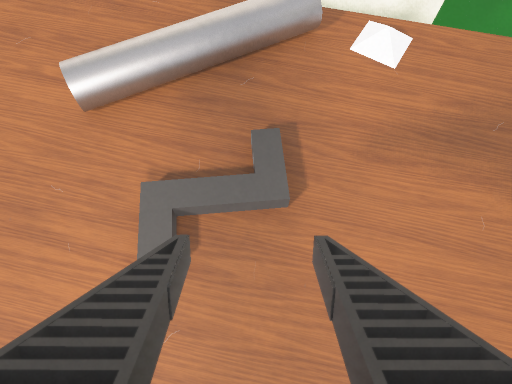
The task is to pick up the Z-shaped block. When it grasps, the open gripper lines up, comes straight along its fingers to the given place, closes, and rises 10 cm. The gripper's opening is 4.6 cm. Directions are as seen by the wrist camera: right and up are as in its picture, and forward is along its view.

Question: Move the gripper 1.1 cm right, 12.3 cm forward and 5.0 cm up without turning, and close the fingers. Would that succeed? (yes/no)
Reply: yes

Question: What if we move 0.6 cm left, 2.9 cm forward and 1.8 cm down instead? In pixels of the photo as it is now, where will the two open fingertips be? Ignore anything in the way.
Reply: [189, 276] and [290, 277]

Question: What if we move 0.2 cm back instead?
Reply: [189, 249] and [313, 249]
